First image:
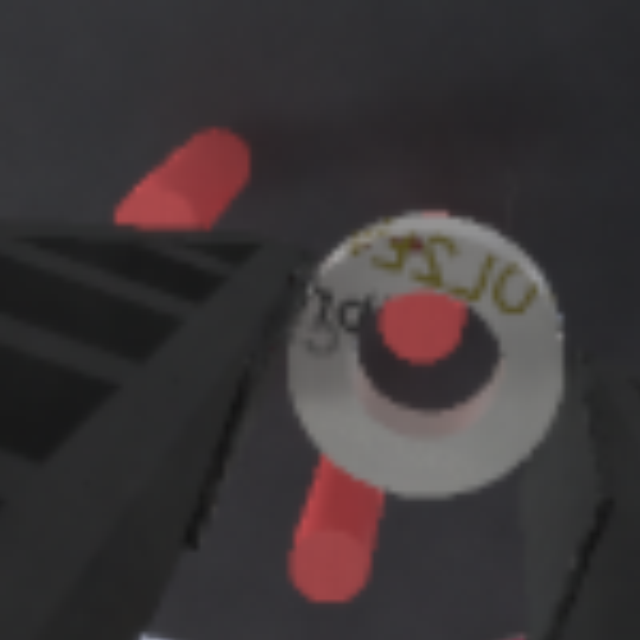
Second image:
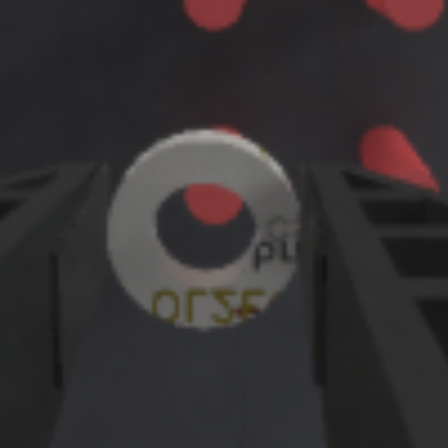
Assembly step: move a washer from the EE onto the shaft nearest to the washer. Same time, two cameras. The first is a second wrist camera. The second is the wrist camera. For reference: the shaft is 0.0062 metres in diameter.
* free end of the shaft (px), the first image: x=421, y=323
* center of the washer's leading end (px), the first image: x=429, y=342
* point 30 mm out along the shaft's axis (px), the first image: x=390, y=485
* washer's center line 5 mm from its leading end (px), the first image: x=425, y=365
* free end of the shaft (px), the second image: x=214, y=195
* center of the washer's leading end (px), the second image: x=206, y=220
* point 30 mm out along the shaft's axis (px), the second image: x=200, y=290
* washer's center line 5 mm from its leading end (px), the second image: x=203, y=234
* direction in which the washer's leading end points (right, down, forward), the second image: [0.00, -0.13, 0.99]
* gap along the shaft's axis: 6.5 mm
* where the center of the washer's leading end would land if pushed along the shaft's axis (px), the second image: x=209, y=204
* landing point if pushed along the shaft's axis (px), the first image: x=433, y=315

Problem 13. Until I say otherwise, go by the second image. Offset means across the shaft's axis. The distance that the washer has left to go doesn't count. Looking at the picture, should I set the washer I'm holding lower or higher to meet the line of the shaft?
higher

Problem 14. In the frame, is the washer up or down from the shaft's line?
It's down from the line in the frame.

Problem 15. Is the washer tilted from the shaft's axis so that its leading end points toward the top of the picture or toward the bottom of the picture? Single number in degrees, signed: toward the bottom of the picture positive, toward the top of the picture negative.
0

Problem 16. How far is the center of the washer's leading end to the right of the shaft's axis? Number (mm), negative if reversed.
-0.6

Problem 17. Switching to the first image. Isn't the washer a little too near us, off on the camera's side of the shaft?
Yes
